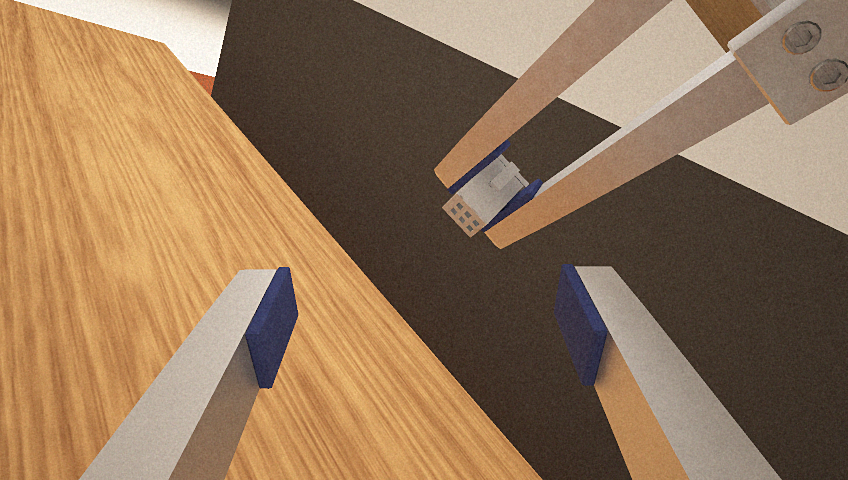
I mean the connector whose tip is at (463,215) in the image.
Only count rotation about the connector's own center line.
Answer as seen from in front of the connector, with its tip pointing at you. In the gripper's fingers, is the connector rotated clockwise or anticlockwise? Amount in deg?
5° anticlockwise
